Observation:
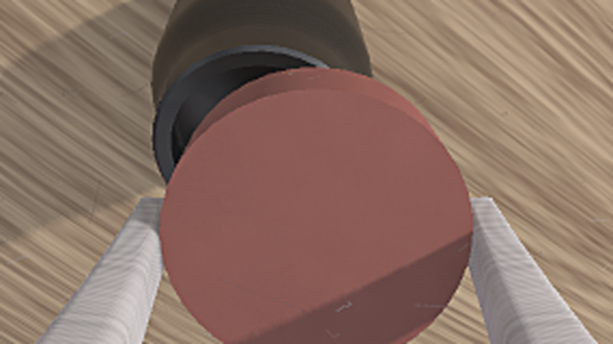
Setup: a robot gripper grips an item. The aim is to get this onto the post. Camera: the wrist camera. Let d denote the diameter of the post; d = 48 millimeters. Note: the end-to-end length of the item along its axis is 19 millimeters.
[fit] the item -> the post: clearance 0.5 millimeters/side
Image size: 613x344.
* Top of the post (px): [259, 147]
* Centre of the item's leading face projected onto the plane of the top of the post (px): [309, 146]
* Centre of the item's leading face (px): [314, 201]
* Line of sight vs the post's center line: 29.5°
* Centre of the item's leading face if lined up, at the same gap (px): [258, 202]
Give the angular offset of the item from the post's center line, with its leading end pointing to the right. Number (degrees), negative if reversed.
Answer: 1.6
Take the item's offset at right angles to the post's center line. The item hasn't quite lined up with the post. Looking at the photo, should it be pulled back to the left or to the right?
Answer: It should be pulled back to the left.
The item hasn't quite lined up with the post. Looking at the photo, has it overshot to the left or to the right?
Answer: It has overshot to the right.
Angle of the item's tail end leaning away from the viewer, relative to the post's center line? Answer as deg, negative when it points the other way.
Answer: -12.4
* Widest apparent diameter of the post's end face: 208 px
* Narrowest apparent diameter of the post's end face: 179 px
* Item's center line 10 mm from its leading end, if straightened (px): [317, 231]
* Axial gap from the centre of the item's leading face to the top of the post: 22 mm
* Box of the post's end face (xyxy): [156, 51, 364, 231]
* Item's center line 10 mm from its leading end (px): [315, 221]
